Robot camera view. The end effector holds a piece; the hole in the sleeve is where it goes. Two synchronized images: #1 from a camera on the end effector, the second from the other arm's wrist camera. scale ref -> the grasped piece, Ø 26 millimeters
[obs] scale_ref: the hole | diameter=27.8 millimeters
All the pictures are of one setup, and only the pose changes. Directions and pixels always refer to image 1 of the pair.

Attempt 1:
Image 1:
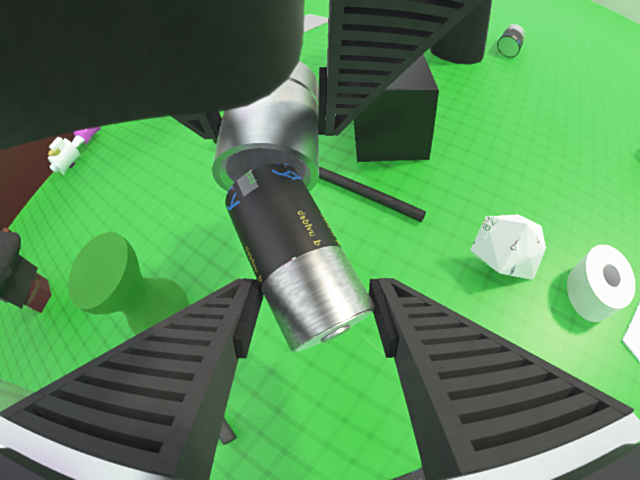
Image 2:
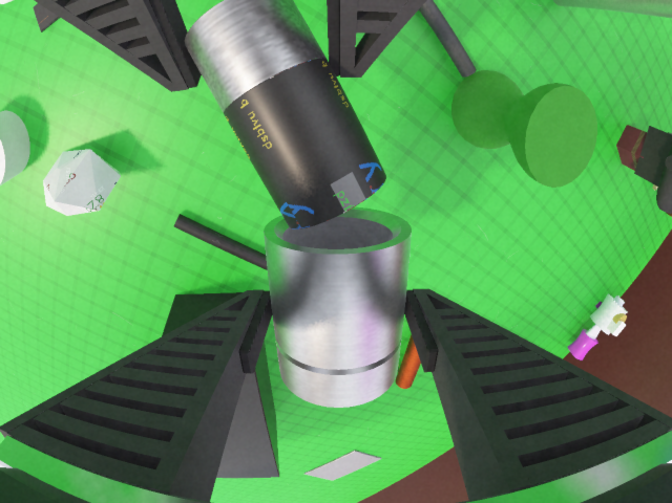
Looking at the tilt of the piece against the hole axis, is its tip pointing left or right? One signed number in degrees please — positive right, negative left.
-26

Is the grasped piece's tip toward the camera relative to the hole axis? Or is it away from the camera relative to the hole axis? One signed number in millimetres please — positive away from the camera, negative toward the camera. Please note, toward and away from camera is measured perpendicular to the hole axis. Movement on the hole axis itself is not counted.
-2.5

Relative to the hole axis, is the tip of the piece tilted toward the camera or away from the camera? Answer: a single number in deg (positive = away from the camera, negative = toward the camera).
7

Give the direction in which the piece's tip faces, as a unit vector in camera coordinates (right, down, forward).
[-0.45, -0.82, 0.36]

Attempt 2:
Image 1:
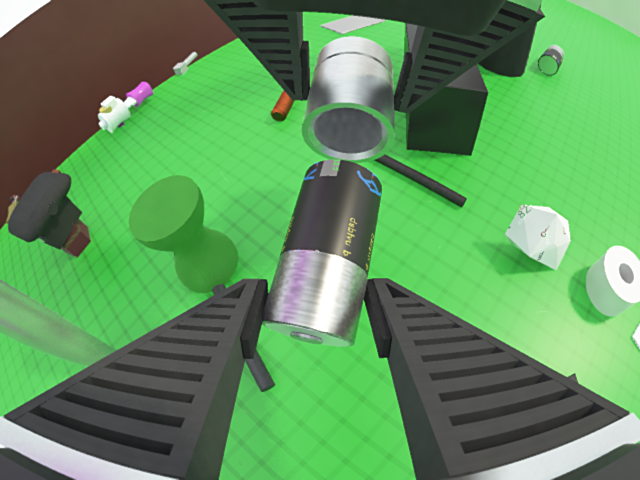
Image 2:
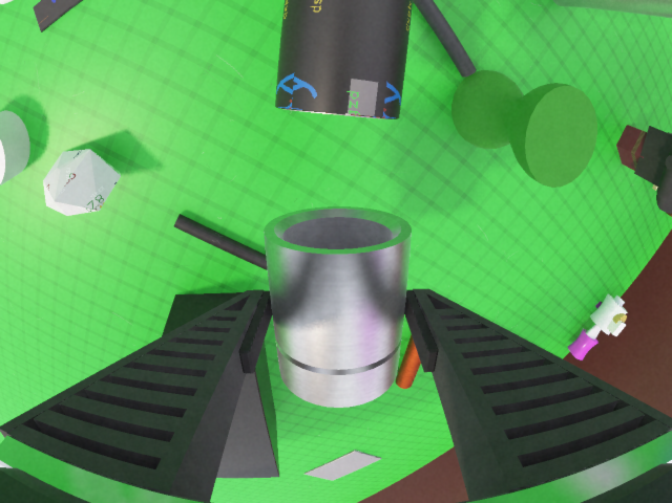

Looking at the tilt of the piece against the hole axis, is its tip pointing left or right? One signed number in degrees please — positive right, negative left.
6

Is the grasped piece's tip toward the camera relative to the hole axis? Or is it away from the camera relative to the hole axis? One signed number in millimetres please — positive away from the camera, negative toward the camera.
-7.6

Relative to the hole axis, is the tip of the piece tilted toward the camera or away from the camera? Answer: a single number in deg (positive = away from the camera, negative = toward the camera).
3

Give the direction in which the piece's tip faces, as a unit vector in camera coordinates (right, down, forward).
[0.22, -0.88, 0.42]

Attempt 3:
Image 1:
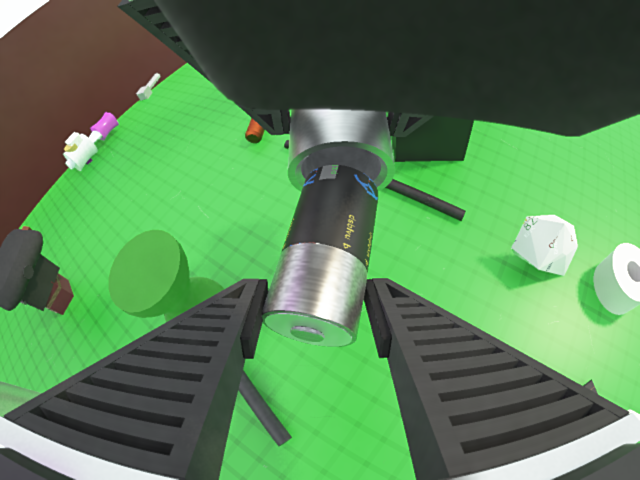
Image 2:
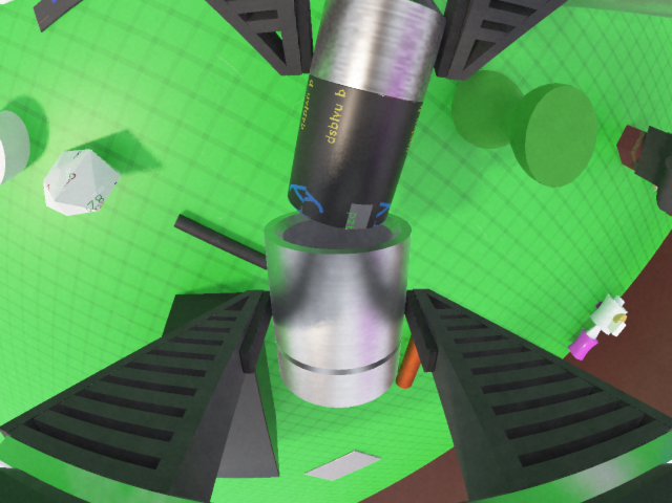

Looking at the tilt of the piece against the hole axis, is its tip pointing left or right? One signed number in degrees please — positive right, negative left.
11

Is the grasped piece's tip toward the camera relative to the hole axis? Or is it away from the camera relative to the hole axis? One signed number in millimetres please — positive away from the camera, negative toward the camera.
3.1

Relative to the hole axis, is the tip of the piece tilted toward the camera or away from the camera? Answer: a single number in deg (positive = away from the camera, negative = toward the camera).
13

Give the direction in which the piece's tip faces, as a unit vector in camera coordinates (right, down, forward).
[0.21, -0.81, 0.55]

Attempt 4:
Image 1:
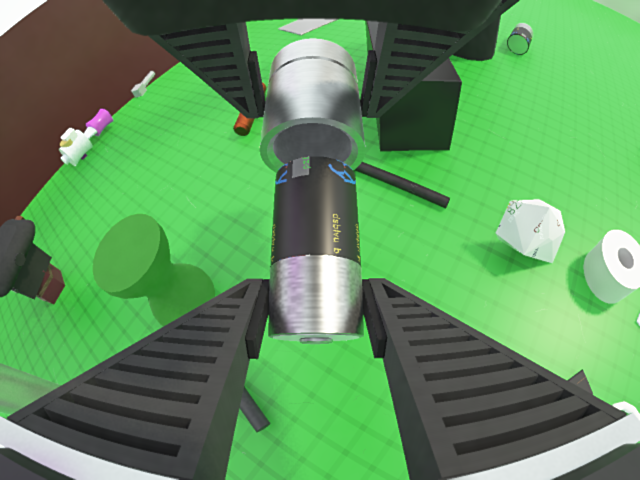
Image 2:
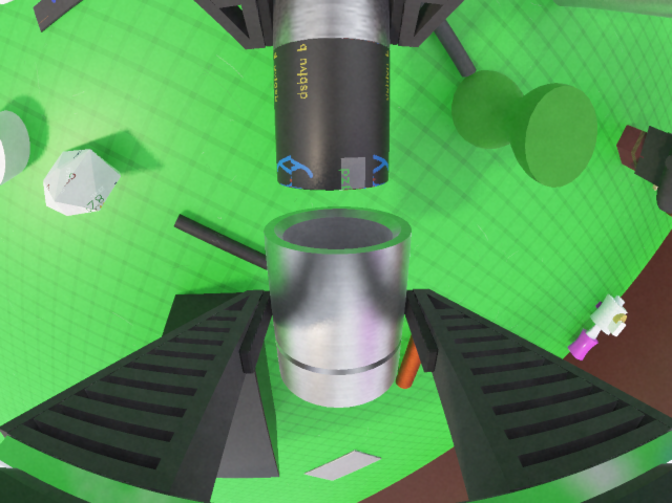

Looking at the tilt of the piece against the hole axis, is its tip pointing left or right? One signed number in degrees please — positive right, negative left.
0

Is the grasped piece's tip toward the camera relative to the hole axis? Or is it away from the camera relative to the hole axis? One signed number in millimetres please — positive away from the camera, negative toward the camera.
-1.8

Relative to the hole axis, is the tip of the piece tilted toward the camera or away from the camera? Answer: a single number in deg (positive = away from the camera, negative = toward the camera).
0

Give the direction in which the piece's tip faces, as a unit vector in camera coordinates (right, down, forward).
[-0.01, -0.93, 0.38]

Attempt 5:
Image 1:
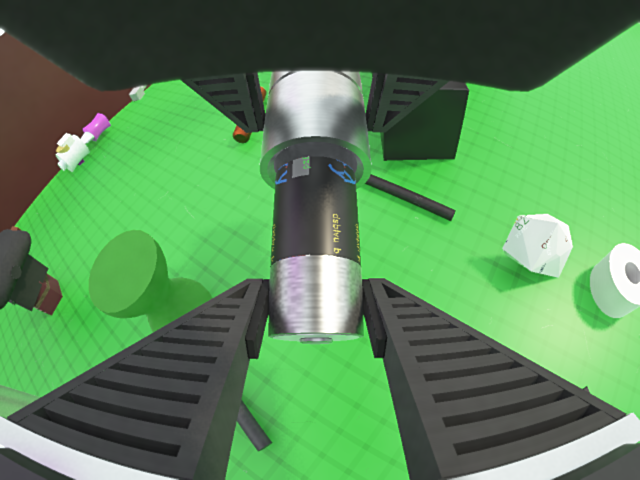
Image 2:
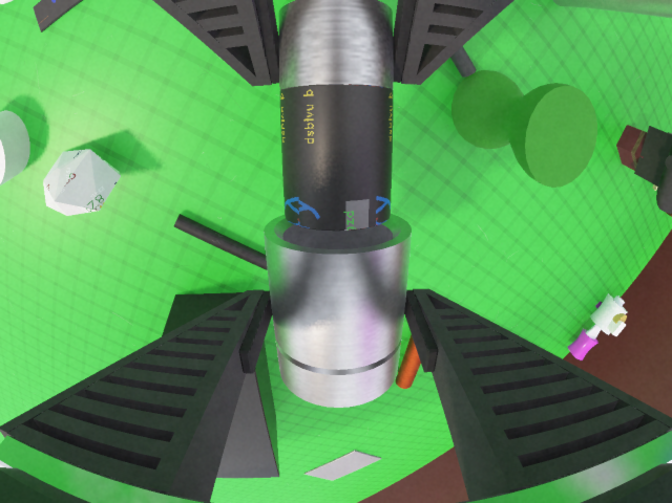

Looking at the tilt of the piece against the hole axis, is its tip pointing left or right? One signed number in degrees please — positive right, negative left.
0

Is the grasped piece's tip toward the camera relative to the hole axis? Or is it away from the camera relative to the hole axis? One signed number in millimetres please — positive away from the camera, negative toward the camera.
0.0

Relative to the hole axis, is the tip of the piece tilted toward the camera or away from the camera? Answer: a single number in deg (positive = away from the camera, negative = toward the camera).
0

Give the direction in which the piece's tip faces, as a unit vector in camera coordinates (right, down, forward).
[-0.01, -0.93, 0.38]
